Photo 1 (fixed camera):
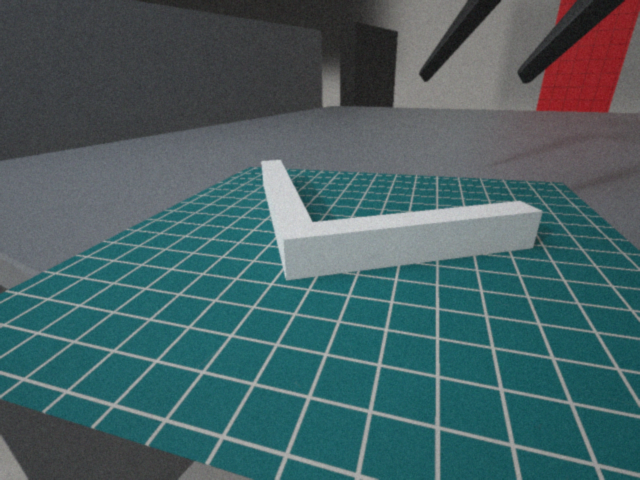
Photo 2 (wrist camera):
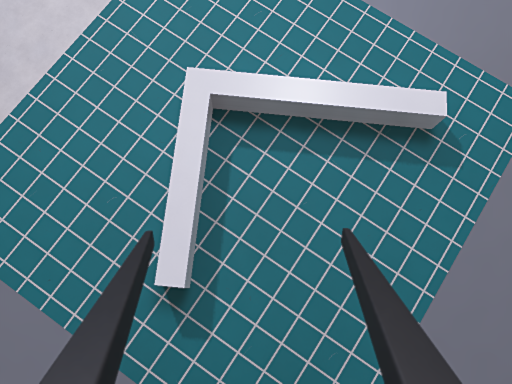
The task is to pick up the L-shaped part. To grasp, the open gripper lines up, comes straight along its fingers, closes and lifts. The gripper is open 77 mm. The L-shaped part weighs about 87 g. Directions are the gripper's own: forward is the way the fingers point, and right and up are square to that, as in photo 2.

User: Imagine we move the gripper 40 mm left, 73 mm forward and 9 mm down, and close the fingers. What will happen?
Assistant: The fingers miss it, and close on air.

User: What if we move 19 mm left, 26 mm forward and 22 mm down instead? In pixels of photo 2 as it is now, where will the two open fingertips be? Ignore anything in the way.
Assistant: (130, 240) and (287, 238)

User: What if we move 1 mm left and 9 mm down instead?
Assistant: (153, 253) and (335, 251)
